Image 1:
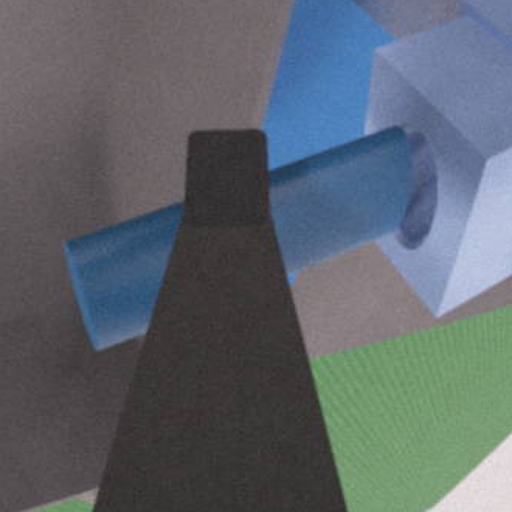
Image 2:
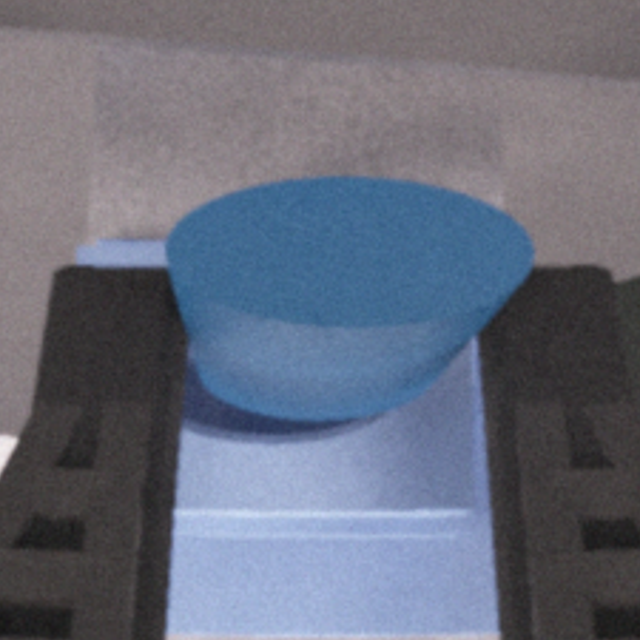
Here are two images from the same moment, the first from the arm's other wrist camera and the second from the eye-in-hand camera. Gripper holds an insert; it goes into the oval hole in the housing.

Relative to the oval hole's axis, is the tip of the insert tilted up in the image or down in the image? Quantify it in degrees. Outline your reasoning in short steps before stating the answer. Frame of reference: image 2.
Tip at (317, 371)
30 mm back along its center line: (334, 309)
If it were straight, that would be at (313, 317)
The difference has a component of 8.0 px up in the image
At about 13.71 px/mm, that's 8.0 / 13.71 = 0.6 mm
Its back end leans asin(0.6 / 30) = 1° that way, so its tip points down in the image
Answer: 1° down
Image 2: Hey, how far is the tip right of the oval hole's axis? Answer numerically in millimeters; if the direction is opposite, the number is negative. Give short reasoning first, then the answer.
Tip at (317, 371), oval hole at (271, 377)
Gap along the axis ≈ 4.3 mm
Pushed straight in, it lands at (318, 376)
Its miss has a component of 46.9 px right
Scale that way ≈ 10.45 px/mm
Offset = 46.9 / 10.45 = 4.5 mm
Answer: 4.5
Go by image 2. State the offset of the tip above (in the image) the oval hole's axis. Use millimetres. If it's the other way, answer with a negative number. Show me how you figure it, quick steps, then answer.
Tip at (317, 371), oval hole at (271, 377)
Gap along the axis ≈ 4.3 mm
Pushed straight in, it lands at (318, 376)
Its miss has a component of 1.0 px up in the image
Scale that way ≈ 10.32 px/mm
Offset = 1.0 / 10.32 = 0.1 mm
Answer: 0.1
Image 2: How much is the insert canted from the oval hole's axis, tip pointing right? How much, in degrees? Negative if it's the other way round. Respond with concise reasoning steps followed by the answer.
Tip at (317, 371)
30 mm back along its center line: (334, 309)
If it were straight, that would be at (313, 317)
The difference has a component of 21.8 px right
At about 13.95 px/mm, that's 21.8 / 13.95 = 1.6 mm
Its back end leans asin(1.6 / 30) = 3° that way, so its tip points left
Answer: -3
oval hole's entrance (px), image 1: (409, 192)
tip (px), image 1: (390, 182)
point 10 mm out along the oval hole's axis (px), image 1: (356, 217)
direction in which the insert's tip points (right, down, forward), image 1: [0.90, -0.30, 0.33]
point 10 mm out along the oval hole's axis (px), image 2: (266, 363)
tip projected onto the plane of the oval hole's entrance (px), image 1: (412, 172)
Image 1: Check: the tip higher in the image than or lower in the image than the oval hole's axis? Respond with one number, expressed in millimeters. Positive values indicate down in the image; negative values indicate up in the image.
-2.5
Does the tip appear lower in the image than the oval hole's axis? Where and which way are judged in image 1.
no
